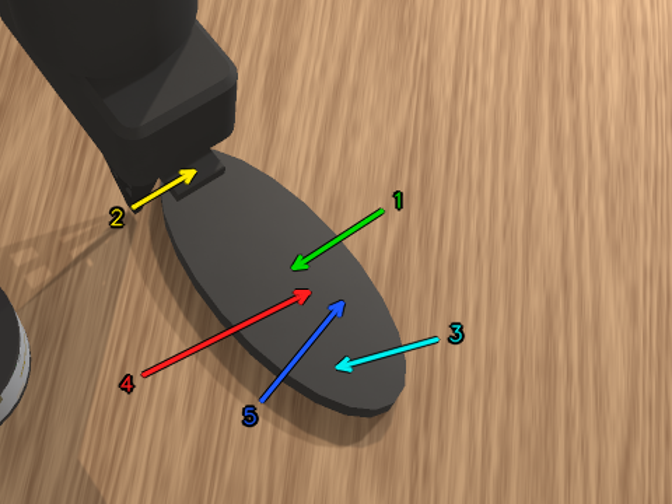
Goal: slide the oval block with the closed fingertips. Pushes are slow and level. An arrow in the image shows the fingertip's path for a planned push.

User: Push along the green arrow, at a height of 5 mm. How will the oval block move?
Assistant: It slides along with almost no turn.
